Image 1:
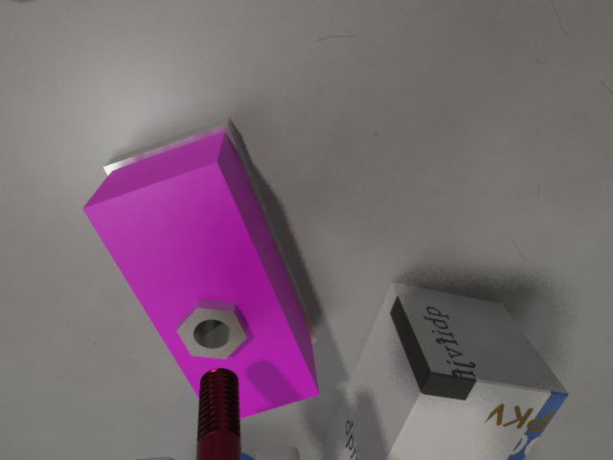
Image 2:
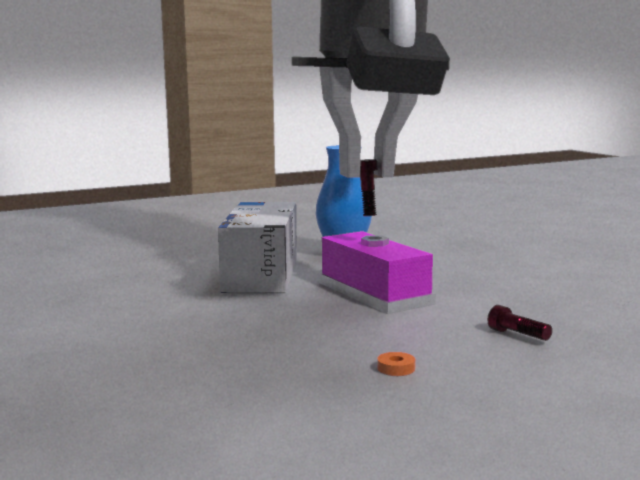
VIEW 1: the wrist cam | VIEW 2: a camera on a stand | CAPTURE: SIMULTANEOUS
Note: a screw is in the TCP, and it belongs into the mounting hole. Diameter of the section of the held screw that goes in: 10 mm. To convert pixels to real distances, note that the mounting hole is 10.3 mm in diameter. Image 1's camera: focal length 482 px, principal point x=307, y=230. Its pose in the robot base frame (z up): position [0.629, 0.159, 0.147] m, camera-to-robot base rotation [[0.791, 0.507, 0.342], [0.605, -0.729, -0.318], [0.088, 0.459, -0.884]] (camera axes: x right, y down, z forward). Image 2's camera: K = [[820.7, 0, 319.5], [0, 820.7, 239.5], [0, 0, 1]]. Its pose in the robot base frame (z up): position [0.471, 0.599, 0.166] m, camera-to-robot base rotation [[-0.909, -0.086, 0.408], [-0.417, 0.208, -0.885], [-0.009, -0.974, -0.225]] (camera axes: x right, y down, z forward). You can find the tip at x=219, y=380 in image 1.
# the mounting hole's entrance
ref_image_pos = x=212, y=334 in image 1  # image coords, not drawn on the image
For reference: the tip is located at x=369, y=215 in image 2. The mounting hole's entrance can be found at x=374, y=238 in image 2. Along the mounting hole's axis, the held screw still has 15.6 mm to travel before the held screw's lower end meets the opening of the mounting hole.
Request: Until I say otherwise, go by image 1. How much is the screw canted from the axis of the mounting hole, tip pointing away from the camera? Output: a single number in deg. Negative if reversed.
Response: -4
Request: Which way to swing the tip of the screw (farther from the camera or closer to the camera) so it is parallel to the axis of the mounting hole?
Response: Farther
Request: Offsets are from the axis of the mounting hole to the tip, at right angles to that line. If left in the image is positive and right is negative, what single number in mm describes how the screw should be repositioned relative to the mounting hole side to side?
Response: +3.3 mm
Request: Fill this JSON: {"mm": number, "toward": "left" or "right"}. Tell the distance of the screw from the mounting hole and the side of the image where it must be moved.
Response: {"mm": 3.3, "toward": "left"}
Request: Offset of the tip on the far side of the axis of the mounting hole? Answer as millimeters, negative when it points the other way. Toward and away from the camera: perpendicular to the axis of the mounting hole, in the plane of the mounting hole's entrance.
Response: 1.6
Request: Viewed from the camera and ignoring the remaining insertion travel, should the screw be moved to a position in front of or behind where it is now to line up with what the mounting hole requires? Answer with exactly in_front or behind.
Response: in_front
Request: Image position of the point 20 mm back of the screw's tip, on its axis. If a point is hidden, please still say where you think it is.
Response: x=218, y=452
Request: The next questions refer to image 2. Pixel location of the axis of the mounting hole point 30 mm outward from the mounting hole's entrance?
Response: x=375, y=195
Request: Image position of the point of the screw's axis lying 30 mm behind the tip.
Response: x=366, y=172
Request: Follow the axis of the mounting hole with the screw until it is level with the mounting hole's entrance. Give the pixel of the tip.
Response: x=369, y=237
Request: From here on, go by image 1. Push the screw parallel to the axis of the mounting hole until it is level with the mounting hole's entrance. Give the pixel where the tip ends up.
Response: x=223, y=339
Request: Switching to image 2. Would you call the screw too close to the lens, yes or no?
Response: No
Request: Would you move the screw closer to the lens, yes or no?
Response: Yes
